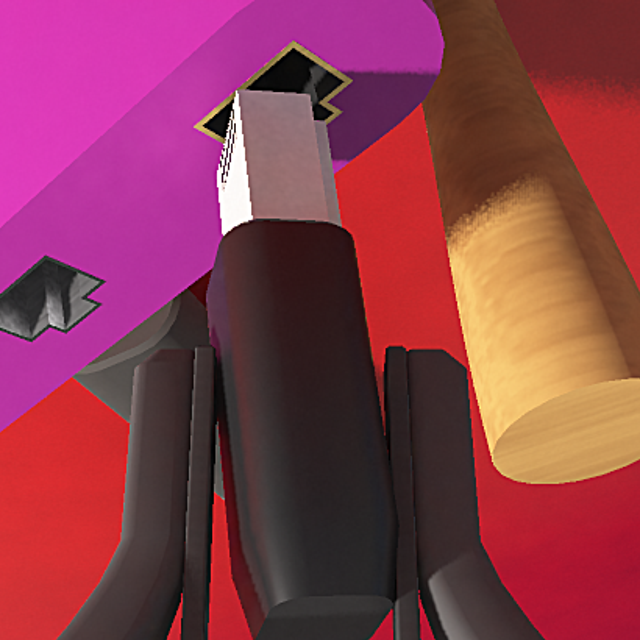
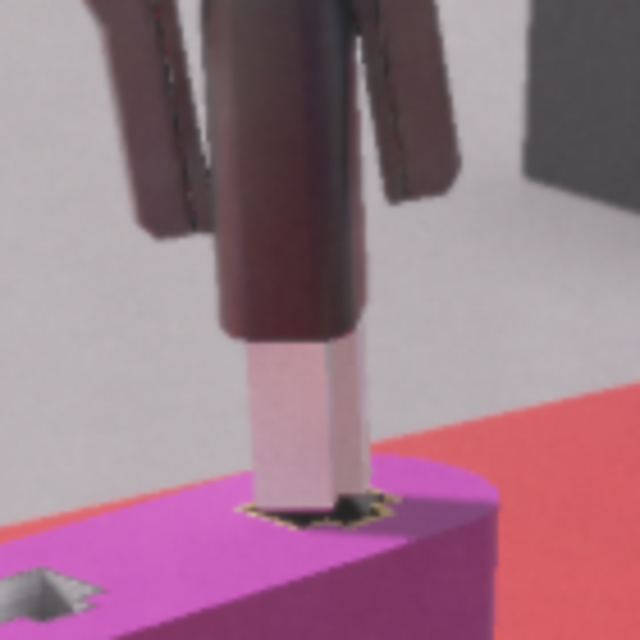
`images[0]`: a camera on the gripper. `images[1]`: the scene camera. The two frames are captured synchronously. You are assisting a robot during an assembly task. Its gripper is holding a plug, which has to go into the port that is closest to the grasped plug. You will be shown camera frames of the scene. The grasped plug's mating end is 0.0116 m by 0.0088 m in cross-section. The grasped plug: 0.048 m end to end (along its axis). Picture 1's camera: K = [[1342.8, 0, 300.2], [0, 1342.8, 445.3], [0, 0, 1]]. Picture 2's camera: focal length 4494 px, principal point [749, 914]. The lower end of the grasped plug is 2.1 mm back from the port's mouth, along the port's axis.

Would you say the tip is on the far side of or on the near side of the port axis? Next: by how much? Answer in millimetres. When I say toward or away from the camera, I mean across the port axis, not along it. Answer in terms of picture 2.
near side, 1.6 mm
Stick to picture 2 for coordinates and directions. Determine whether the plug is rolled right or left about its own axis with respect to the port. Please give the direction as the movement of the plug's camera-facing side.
right
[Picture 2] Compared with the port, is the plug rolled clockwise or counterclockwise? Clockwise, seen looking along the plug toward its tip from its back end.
counterclockwise
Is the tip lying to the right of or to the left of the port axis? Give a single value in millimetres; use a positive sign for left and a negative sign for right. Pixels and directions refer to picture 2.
+1.3
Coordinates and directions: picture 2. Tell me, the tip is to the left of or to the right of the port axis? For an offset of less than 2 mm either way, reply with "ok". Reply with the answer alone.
ok
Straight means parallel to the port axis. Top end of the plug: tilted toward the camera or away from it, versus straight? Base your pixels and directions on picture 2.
Toward
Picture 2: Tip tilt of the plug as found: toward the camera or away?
As found, the tip is tilted 2° away from the camera.
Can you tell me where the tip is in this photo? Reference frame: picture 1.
[261, 134]
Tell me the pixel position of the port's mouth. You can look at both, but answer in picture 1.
[272, 103]
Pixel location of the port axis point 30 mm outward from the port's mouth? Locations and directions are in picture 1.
[336, 373]
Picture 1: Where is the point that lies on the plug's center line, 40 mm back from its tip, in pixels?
[310, 526]
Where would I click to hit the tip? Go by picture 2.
[304, 486]
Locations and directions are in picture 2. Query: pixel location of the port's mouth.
[319, 503]
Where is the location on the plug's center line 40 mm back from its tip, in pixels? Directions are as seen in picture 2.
[278, 25]
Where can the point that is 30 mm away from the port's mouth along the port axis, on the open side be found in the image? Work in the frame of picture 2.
[327, 161]
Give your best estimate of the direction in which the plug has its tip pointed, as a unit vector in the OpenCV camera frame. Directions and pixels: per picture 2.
[0.01, 0.90, 0.43]
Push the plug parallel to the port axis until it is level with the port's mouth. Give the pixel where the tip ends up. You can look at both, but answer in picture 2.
[303, 509]
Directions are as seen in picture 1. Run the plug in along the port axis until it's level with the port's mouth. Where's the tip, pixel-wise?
[257, 117]
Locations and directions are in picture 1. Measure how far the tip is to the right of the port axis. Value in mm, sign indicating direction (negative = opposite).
-1.6
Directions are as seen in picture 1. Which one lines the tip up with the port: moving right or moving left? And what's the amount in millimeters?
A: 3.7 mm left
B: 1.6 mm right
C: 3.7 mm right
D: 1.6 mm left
B
